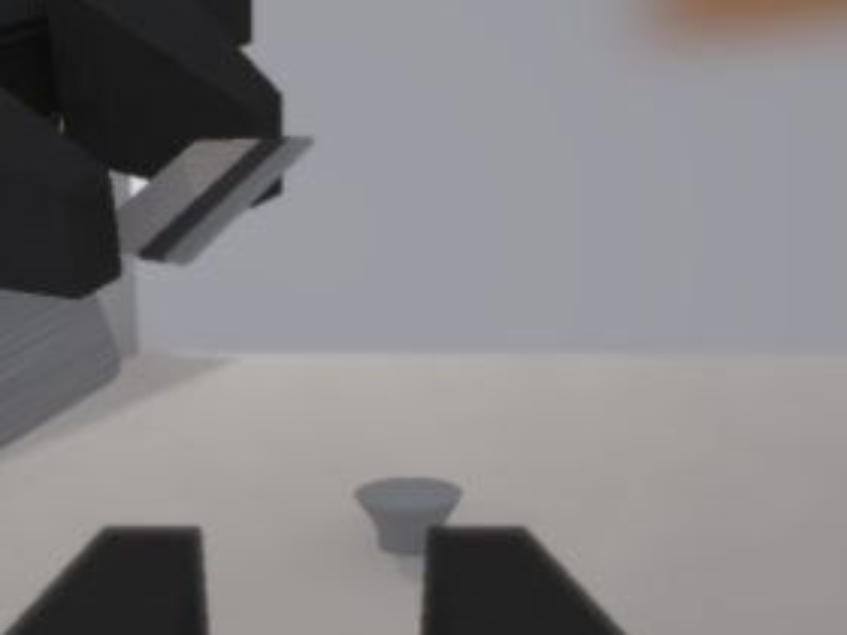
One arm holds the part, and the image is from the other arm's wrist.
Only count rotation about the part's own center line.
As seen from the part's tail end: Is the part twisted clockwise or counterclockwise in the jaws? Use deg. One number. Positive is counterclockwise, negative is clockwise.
-15
